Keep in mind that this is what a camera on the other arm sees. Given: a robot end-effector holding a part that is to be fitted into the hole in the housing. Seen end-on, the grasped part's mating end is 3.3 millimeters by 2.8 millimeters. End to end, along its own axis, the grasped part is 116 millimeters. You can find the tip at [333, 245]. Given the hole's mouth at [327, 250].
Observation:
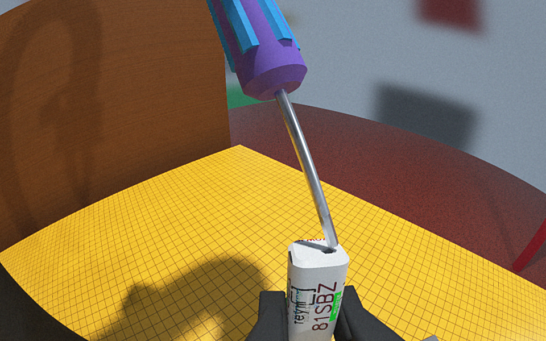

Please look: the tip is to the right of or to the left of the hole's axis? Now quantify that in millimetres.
2 mm right

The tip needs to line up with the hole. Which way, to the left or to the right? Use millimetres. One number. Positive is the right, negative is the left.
-2

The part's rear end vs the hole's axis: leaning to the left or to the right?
Left

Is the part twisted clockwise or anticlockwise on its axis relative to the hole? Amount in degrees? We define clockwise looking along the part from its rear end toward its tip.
Can't tell exactly from this view: somewhere between 29° clockwise and 12° anticlockwise. A closer look or another angle would help.

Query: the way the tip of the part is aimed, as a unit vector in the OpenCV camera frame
[0.35, 0.94, 0.07]

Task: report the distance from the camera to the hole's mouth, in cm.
5.9 cm

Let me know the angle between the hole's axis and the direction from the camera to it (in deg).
62

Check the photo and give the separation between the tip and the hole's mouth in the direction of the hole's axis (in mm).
2

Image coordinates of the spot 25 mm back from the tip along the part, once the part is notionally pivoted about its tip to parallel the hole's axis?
[339, 154]

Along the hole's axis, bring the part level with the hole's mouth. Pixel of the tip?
[332, 251]
